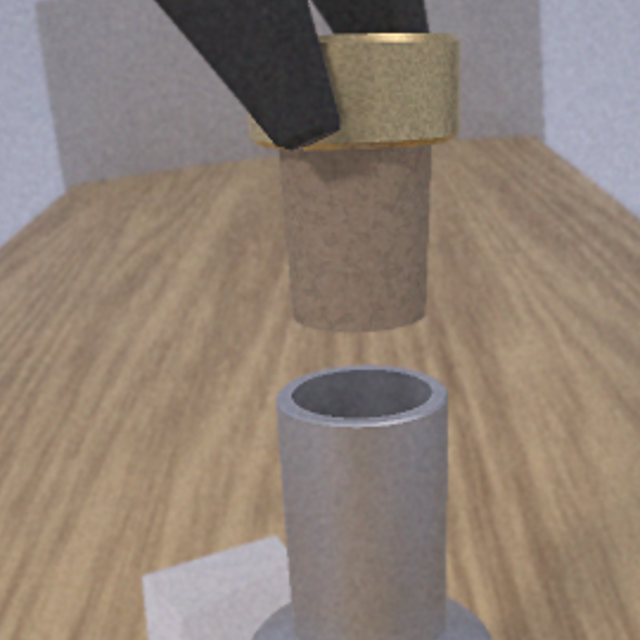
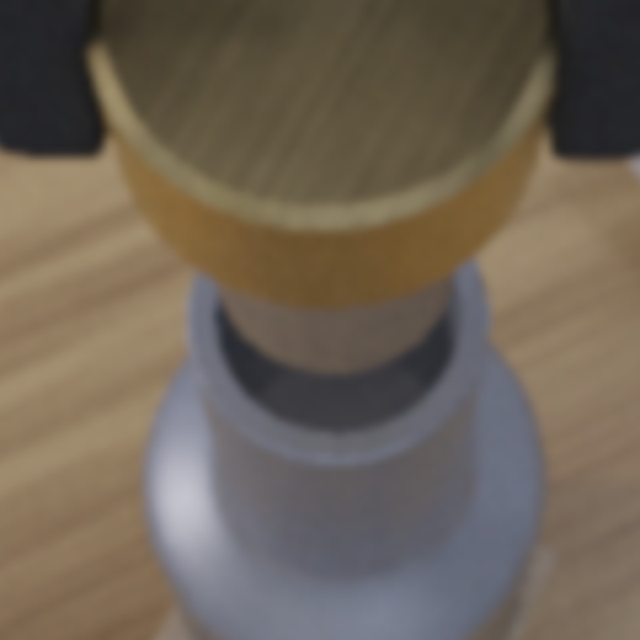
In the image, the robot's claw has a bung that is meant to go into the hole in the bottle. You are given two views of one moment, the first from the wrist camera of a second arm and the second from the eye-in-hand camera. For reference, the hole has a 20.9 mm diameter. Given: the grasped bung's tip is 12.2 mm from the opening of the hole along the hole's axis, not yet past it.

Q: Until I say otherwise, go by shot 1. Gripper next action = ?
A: It's lined up and straight, so slide it straight in.
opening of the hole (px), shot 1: (362, 392)
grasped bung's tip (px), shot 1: (359, 313)
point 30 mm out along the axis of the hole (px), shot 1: (356, 192)
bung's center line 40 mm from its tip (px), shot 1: (352, 35)
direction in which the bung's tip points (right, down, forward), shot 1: [0.01, 0.86, 0.50]
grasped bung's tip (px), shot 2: (335, 256)
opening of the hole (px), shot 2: (338, 312)
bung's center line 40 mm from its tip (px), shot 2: (324, 2)
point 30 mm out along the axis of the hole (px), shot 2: (331, 160)
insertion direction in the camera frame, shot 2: [0.00, 0.50, 0.87]
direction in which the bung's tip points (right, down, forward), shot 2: [0.00, 0.50, 0.87]
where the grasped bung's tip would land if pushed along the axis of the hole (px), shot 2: (337, 311)
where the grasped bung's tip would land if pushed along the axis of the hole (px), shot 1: (361, 392)
